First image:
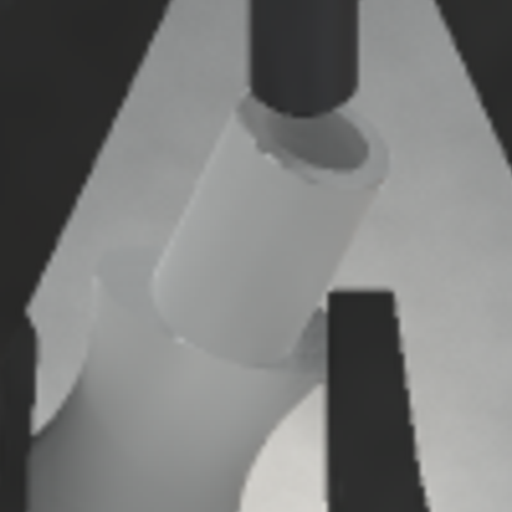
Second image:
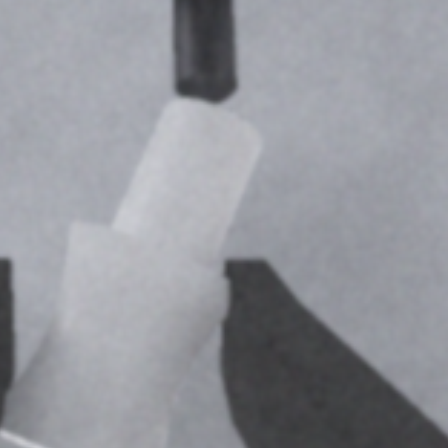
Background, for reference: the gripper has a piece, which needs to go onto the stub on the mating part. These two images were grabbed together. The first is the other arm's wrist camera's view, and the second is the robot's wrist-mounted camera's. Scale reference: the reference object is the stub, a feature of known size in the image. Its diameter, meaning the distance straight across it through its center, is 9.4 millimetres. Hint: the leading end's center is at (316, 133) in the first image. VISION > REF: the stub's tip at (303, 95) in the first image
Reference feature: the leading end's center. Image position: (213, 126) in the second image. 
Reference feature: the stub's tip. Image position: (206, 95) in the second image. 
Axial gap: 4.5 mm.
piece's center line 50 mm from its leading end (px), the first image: (125, 498)
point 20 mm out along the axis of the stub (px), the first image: (304, 278)
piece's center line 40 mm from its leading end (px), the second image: (104, 380)
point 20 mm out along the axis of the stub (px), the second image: (209, 226)
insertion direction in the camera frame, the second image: [0.00, -0.97, 0.23]
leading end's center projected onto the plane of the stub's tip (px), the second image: (213, 98)
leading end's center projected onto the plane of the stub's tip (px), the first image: (316, 90)
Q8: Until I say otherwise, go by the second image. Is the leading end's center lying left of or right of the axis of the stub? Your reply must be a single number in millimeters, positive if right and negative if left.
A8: 1
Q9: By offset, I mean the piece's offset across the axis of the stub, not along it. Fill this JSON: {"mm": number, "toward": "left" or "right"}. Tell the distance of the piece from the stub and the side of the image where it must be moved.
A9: {"mm": 1, "toward": "left"}
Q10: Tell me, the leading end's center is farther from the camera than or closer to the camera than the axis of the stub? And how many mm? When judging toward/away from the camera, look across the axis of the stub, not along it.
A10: farther, 1 mm
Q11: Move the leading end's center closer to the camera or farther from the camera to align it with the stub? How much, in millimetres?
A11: closer, 1 mm
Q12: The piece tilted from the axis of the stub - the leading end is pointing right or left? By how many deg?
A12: right, 23 deg
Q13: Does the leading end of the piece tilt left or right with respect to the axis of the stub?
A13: right
